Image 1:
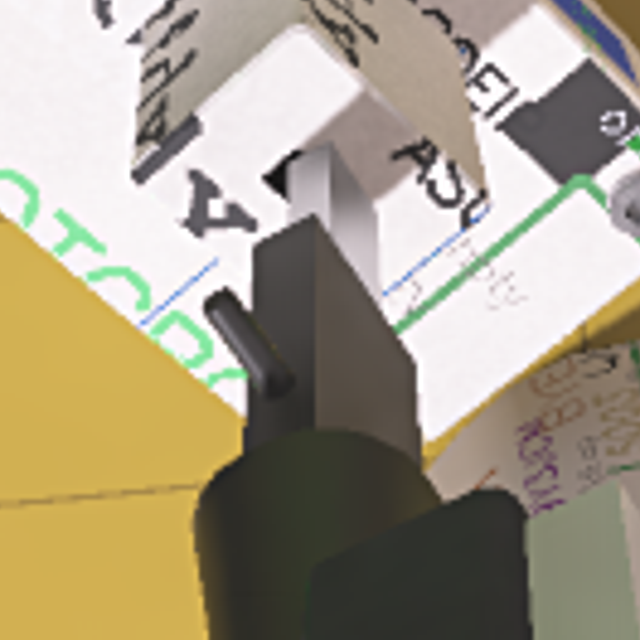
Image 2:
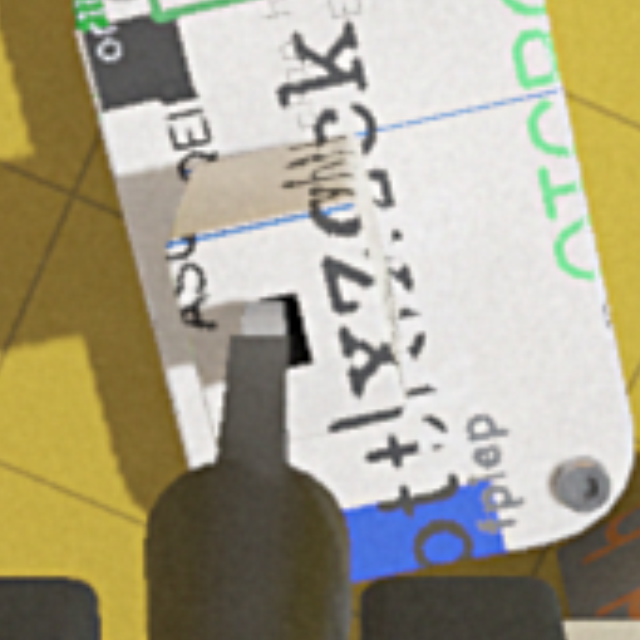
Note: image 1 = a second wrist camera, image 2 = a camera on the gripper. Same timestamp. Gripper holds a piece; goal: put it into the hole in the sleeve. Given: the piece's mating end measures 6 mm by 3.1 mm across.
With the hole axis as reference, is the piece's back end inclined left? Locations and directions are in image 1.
yes
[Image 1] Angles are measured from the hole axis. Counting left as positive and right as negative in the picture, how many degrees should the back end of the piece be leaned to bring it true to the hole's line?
-2°
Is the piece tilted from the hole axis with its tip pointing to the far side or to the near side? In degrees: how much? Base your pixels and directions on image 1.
far side, 1°
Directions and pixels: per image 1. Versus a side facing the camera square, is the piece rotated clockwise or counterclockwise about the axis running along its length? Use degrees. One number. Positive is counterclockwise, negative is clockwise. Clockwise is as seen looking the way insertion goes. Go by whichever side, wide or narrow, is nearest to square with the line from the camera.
30
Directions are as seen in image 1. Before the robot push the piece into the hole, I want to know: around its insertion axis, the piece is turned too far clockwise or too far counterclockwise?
Too far clockwise
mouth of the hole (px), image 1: (312, 193)
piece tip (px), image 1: (333, 186)
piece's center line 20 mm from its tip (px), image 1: (336, 359)
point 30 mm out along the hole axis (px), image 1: (332, 476)
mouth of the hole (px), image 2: (285, 331)
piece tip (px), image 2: (265, 337)
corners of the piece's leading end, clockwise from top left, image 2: (244, 300), (285, 300), (285, 373), (245, 373)
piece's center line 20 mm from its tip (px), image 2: (257, 448)
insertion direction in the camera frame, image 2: [0.03, -0.20, 0.98]
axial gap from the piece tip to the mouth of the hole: 0.8 mm
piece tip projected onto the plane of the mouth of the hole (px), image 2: (265, 333)
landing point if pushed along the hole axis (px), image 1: (332, 180)
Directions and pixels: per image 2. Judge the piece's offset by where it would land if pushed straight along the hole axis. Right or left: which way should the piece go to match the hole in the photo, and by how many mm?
Right, 1.5 mm
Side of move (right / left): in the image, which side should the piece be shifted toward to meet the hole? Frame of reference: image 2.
Right
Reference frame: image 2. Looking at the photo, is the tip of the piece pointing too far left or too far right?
It's pointing too far left.
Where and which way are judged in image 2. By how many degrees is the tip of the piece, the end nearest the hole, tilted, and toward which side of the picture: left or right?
2° to the left
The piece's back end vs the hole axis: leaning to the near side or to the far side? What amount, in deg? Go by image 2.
far side, 1°
